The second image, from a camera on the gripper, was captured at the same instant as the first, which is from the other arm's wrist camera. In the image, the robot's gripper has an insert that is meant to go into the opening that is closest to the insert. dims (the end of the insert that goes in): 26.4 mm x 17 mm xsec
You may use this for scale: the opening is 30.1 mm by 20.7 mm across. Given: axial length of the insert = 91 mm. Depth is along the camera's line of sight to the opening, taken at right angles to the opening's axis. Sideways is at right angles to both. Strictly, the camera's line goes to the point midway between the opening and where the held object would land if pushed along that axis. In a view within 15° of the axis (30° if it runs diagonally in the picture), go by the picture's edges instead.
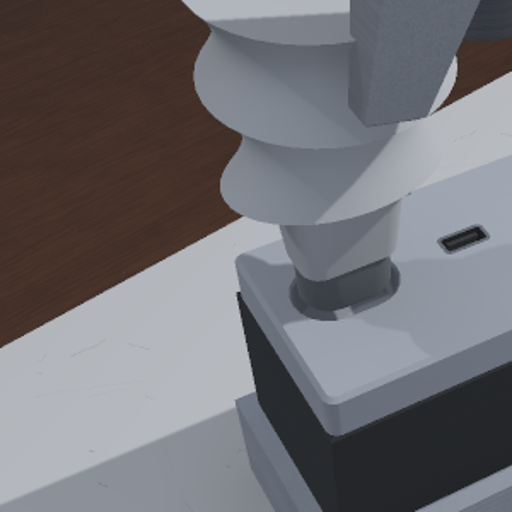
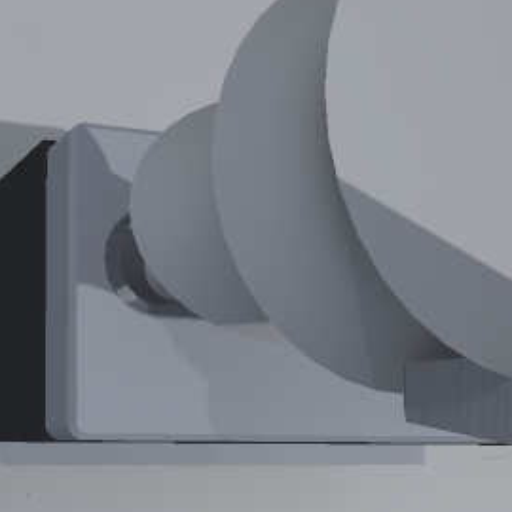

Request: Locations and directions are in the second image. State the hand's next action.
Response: It's lined up and straight, so slide it straight in.
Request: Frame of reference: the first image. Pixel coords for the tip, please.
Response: [344, 283]
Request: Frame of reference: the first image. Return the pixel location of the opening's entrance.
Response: [345, 285]
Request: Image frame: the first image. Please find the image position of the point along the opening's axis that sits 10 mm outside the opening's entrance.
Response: [342, 258]
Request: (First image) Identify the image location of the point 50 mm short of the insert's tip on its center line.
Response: [332, 132]
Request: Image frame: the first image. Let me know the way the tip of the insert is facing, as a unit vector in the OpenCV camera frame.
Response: [-0.02, 0.60, 0.80]
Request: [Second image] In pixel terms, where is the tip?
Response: [179, 265]
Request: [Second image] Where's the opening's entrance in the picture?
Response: [178, 263]
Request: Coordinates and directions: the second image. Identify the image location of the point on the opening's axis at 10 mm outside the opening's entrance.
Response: [201, 254]
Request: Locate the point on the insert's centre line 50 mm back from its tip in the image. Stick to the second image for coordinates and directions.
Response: [328, 208]
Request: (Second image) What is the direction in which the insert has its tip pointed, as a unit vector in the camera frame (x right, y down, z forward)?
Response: [-0.33, 0.03, 0.94]
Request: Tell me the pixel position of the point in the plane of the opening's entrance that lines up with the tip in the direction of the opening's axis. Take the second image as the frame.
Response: [177, 266]
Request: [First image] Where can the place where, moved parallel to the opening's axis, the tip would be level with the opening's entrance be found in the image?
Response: [345, 286]
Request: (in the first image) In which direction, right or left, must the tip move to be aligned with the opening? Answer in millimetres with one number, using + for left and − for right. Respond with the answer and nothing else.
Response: 0
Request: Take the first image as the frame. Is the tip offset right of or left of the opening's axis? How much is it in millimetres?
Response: 0 mm
